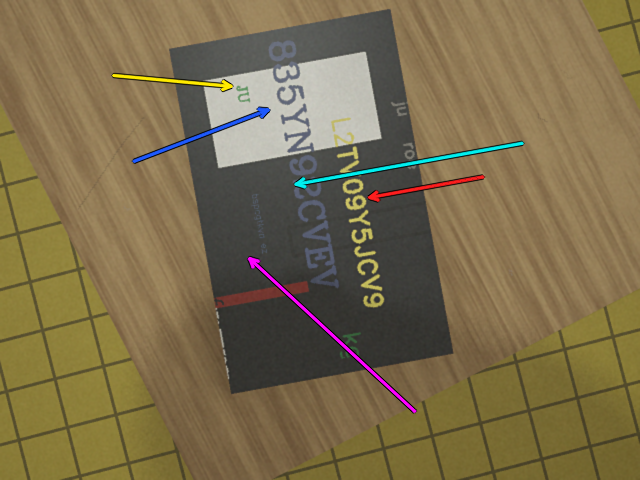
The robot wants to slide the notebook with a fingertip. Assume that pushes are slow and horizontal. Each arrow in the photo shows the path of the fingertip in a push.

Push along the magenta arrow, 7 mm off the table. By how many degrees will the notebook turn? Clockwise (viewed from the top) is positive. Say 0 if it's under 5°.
23
